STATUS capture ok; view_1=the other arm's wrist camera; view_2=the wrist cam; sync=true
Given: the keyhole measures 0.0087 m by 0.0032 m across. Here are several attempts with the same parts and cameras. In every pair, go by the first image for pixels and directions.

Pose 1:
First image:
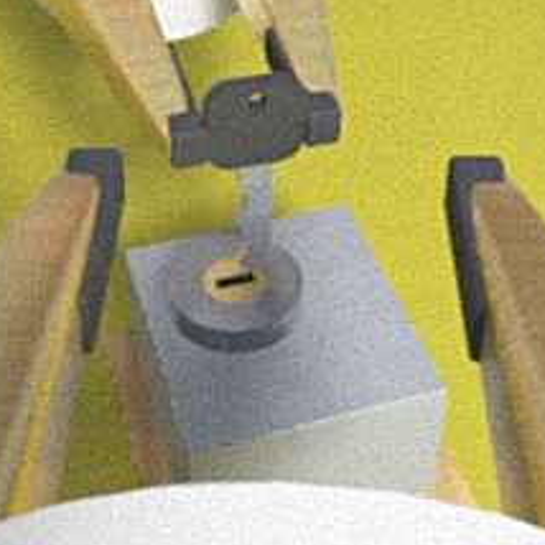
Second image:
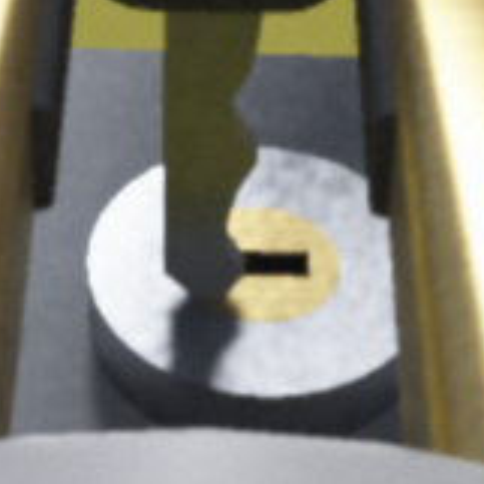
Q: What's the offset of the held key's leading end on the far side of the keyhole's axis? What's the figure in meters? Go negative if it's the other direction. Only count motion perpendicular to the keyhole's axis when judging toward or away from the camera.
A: 0.0045

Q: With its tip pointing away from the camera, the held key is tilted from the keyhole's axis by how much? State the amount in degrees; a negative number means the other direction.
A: 2
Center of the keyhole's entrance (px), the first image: [235, 280]

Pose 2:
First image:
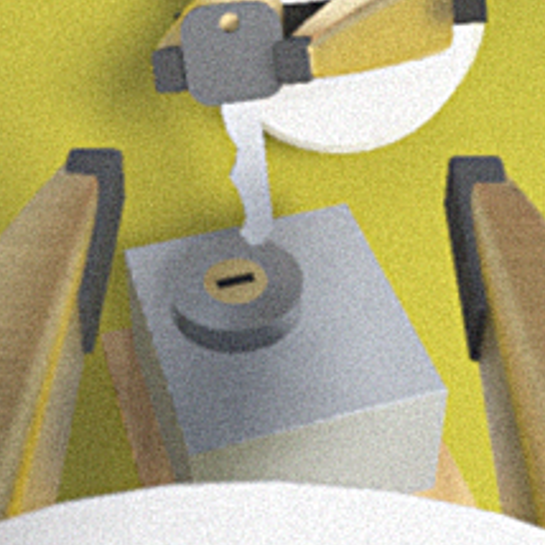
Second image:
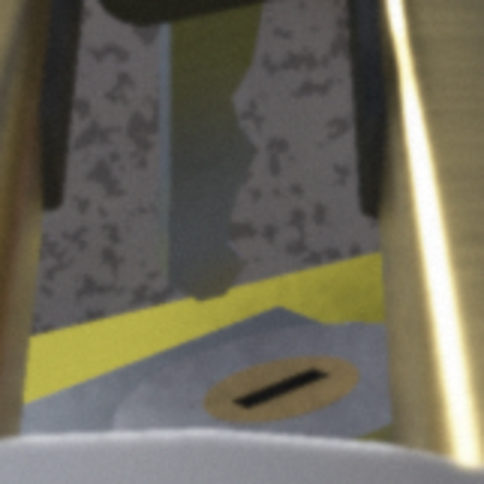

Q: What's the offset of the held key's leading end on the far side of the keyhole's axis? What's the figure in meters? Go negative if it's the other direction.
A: 0.0006

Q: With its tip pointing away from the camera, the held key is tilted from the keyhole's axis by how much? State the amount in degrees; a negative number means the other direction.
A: -28
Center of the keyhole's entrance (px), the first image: [235, 280]
